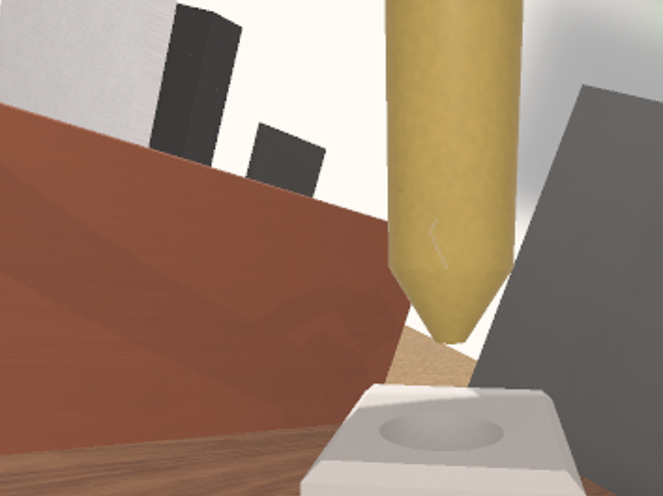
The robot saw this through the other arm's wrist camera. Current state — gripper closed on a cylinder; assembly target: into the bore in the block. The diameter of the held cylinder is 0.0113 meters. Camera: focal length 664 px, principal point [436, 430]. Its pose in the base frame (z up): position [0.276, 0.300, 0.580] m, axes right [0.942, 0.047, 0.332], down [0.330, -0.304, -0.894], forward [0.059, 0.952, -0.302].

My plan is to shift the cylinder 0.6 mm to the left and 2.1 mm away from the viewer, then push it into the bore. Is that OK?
Yes. It's already straight, so go ahead.

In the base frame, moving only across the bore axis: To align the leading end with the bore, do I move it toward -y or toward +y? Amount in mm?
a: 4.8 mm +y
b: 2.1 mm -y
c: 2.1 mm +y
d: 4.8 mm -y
c

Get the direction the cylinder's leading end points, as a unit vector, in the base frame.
[0.33, -0.02, -0.94]

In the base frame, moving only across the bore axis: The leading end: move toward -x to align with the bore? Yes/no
Yes

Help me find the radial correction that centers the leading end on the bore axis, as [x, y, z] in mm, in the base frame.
[-0.6, 2.1, -0.2]
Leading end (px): [450, 341]
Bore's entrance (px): [441, 430]
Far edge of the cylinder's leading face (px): [450, 339]
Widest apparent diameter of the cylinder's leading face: 31 px
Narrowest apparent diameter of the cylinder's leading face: 5 px
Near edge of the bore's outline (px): [440, 451]
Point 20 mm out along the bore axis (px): [446, 223]
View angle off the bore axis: 72°
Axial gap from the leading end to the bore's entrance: 9.4 mm
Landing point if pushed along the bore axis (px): [447, 436]
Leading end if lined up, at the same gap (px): [443, 337]
